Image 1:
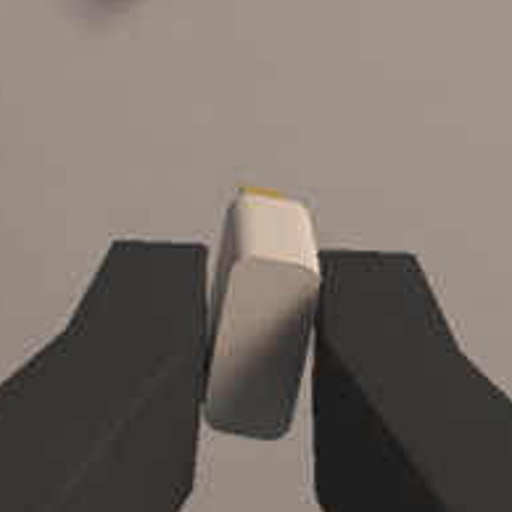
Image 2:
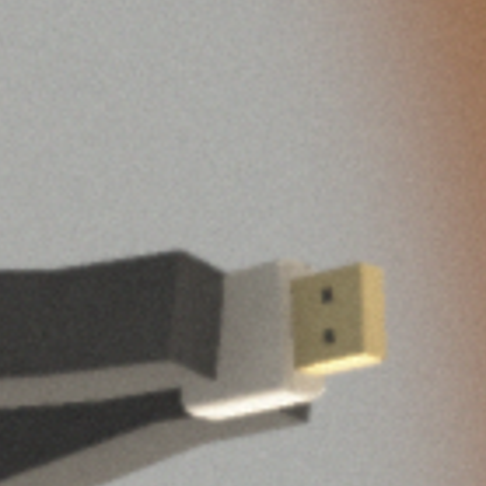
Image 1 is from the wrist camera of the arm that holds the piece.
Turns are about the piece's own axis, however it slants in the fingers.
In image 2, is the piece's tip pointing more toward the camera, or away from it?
Toward
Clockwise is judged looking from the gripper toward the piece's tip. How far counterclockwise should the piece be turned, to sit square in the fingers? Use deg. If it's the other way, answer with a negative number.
9
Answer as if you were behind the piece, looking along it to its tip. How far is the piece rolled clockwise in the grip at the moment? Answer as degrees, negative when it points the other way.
9
